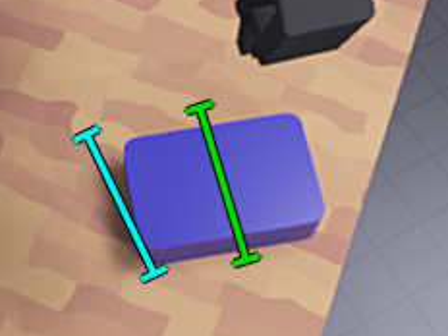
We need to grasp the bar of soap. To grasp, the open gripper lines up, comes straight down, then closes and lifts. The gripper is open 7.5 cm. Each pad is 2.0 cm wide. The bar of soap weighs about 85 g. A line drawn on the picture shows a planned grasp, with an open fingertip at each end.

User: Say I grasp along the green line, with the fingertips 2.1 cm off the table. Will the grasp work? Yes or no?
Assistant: Yes
